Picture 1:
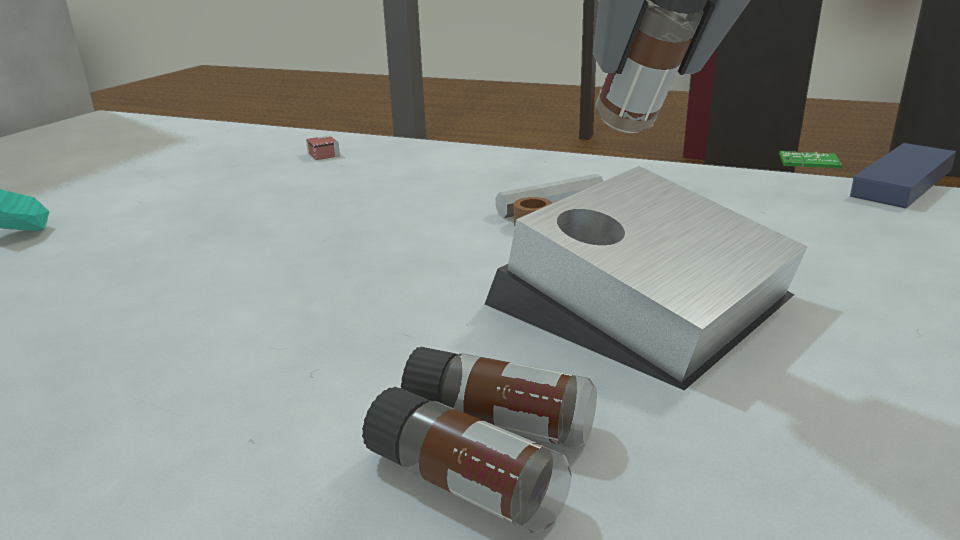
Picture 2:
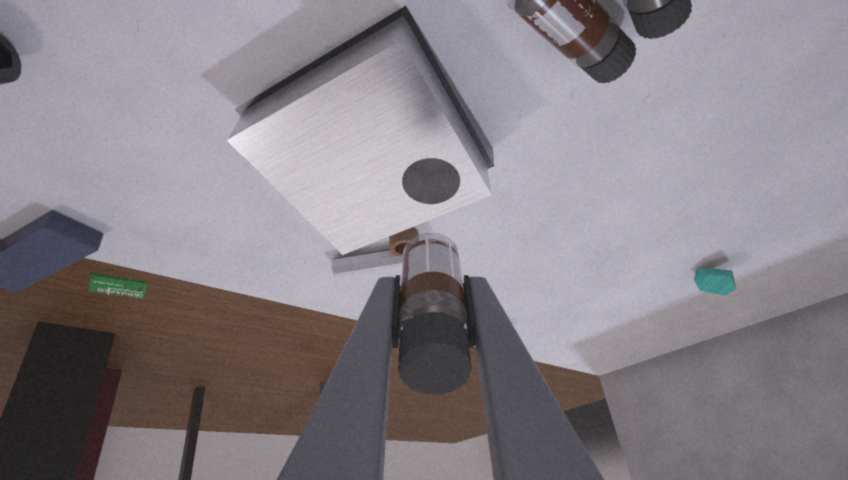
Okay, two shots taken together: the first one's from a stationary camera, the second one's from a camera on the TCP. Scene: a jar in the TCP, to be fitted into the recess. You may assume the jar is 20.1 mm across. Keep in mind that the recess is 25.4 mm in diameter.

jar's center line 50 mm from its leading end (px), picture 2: [434, 354]
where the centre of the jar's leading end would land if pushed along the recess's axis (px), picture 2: [430, 178]
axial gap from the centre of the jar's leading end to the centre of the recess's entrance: 43.8 mm
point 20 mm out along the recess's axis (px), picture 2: [431, 213]
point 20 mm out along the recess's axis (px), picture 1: [603, 178]
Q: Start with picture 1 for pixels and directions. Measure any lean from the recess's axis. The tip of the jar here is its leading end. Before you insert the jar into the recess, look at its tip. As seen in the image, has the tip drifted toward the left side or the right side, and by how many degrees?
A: The left side, 7 degrees
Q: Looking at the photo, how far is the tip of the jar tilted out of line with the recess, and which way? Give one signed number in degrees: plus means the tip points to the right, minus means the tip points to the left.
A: -7°
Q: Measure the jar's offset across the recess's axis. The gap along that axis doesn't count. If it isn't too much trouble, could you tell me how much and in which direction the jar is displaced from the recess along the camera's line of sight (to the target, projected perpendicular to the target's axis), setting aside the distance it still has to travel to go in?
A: 1.4 mm toward the camera
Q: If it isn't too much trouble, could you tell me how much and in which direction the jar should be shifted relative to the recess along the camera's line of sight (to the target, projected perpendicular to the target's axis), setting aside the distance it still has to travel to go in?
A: 1.4 mm away from the camera
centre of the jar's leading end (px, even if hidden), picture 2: [430, 253]
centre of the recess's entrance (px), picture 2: [431, 182]
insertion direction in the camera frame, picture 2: [0.01, -0.72, 0.70]
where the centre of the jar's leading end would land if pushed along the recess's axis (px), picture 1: [593, 229]
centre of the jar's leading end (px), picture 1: [622, 117]
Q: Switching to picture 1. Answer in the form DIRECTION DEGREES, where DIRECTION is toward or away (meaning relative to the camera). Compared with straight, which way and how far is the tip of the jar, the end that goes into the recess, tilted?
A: away 13
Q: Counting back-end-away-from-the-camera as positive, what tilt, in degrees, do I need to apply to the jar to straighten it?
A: 13 degrees
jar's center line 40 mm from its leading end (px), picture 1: [668, 7]
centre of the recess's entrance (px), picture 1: [590, 226]
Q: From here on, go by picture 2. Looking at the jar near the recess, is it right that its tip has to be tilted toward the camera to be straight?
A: Yes
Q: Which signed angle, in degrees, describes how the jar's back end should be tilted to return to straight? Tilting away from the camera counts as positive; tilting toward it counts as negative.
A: +14°
